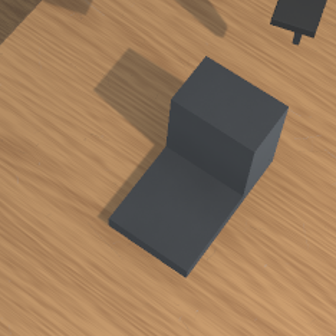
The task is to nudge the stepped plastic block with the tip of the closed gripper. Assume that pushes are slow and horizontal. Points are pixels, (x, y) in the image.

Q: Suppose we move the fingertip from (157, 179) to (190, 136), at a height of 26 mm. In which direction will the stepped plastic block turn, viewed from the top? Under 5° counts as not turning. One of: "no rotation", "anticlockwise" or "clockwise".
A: clockwise
